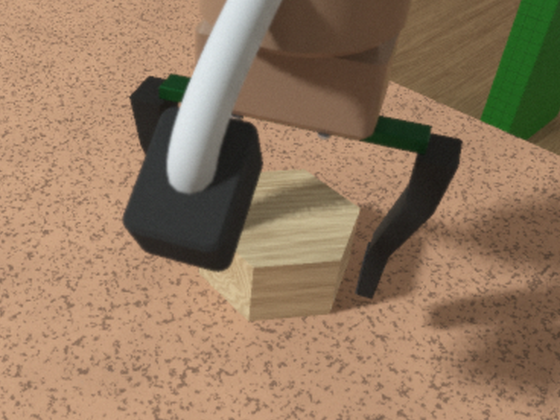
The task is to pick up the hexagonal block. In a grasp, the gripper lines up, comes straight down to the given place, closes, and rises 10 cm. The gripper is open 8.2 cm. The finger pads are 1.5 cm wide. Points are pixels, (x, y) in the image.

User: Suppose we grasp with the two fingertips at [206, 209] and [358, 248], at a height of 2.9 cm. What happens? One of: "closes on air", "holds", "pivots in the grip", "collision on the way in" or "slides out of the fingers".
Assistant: holds
